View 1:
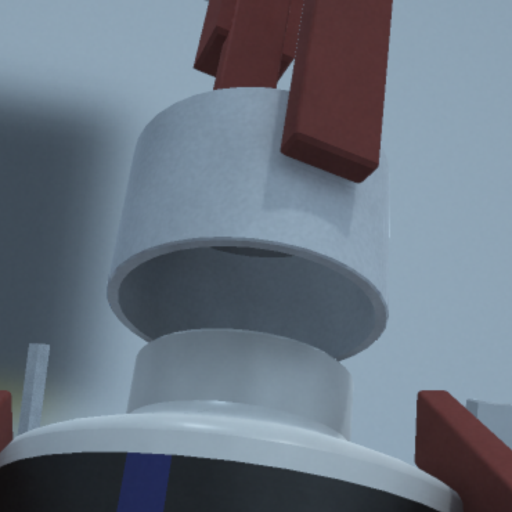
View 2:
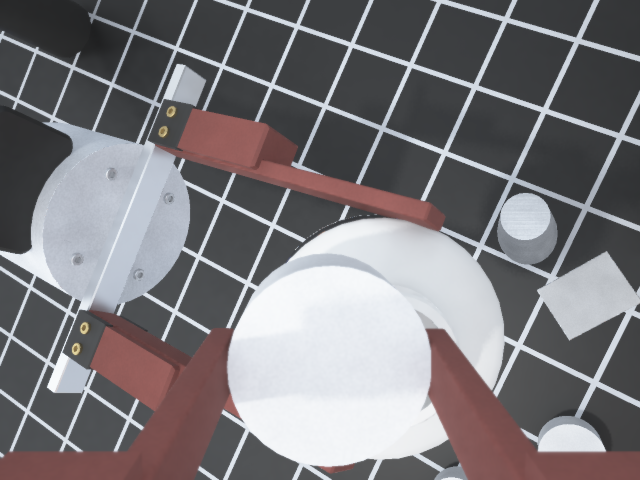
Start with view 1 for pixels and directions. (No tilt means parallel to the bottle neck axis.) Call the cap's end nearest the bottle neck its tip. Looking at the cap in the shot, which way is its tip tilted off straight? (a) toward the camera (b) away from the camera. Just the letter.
a
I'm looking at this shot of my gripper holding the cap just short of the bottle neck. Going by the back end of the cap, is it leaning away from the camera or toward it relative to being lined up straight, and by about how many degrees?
Away from the camera, 1.9°
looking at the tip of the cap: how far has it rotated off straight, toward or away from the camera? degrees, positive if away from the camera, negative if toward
-1.9°
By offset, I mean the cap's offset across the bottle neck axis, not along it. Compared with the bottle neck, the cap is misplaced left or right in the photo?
Left
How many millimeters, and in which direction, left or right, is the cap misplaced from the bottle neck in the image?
0.9 mm, left
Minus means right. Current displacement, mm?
0.9 mm
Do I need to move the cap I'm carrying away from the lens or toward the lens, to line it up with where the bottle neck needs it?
I need to move it away from the lens.
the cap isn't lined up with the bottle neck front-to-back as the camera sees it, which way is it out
forward, toward the camera
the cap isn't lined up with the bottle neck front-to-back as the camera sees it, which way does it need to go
back, away from the camera
